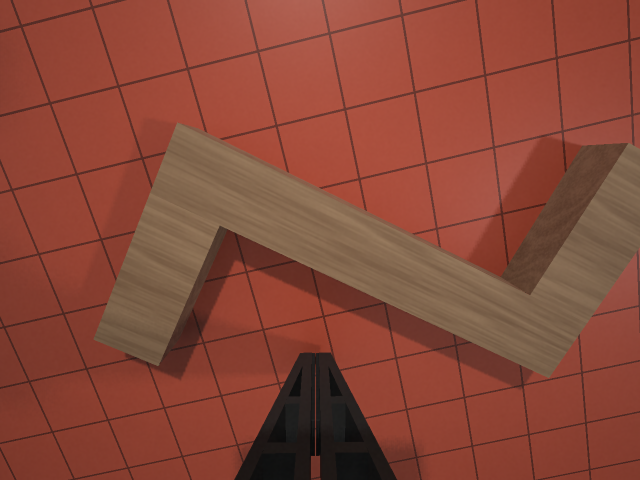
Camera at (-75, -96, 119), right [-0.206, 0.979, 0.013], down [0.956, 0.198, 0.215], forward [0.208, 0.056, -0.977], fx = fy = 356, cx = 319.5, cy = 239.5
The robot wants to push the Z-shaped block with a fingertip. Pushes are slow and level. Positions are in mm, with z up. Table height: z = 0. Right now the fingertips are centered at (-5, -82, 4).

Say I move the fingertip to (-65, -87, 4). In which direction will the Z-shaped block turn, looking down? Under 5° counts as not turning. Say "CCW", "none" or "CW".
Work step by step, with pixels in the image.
The push goes from (315, 366) to (335, 199).
In the image, it goes mostly up.
The center of mass is at (374, 253).
The push's line passes left of the center of mass.
Pushing up, left of the center of mass, turns it clockwise.
Answer: CW
